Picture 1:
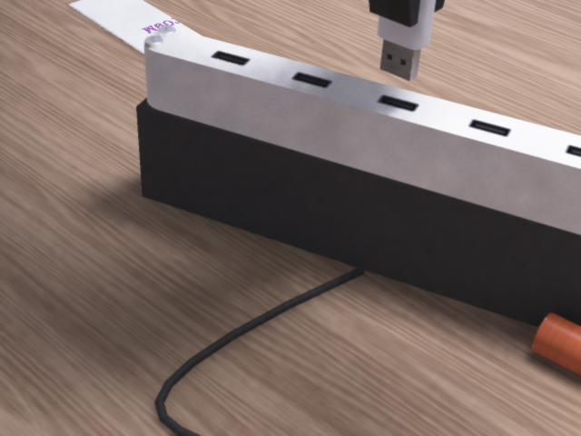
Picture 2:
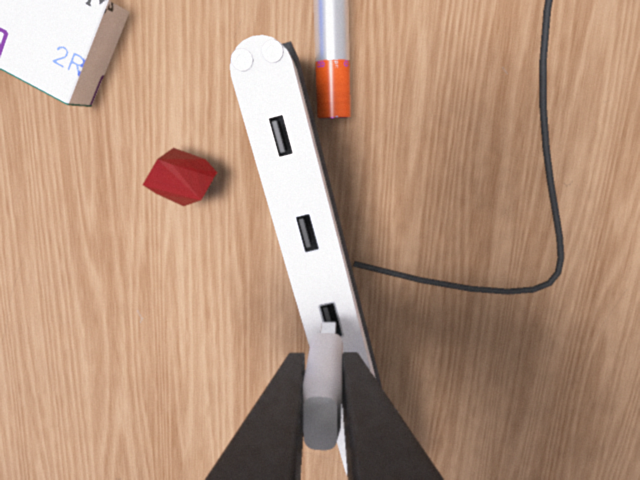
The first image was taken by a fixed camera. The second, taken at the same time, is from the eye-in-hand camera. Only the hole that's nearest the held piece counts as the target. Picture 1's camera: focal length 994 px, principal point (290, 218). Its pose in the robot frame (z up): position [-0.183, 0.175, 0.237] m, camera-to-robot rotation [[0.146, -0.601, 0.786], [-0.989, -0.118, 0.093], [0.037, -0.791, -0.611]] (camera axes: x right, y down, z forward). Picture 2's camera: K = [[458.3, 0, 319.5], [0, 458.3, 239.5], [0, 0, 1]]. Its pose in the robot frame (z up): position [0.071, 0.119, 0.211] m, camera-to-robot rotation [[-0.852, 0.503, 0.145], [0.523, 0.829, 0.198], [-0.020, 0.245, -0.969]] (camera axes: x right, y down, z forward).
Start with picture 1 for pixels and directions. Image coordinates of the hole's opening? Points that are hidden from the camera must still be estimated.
(398, 103)
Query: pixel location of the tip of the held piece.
(398, 73)
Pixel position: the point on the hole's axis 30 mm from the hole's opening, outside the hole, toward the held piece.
(408, 20)
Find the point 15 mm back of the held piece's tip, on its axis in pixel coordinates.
(403, 30)
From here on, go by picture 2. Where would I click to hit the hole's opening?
(331, 320)
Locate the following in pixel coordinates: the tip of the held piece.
(328, 339)
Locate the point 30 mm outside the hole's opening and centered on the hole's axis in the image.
(331, 366)
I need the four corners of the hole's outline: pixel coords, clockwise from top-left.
(319, 305), (333, 302), (342, 335), (328, 338)
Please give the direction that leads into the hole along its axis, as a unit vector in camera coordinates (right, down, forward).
[0.02, -0.24, 0.97]
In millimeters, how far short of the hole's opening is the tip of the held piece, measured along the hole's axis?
10 mm
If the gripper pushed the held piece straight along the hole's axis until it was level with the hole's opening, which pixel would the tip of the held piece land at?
(329, 325)
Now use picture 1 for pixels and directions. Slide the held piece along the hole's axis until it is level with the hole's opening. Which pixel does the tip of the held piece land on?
(395, 100)
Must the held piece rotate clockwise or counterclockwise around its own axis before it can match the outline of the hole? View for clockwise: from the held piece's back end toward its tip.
Counterclockwise
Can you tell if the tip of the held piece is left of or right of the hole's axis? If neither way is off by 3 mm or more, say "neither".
neither
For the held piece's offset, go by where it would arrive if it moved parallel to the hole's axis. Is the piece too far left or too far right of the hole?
left
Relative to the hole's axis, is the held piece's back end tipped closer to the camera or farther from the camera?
Farther
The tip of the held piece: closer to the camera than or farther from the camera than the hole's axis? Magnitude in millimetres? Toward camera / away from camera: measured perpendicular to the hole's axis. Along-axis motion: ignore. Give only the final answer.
Farther, 2 mm
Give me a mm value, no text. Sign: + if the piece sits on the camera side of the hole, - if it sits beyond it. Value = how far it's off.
-2
